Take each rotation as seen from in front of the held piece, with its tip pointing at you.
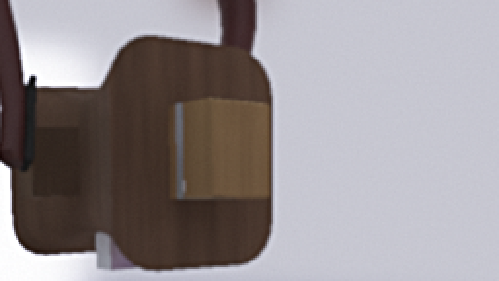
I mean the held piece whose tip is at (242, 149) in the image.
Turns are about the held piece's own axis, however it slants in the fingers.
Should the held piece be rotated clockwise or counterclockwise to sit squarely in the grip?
clockwise

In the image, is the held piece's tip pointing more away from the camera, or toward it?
toward
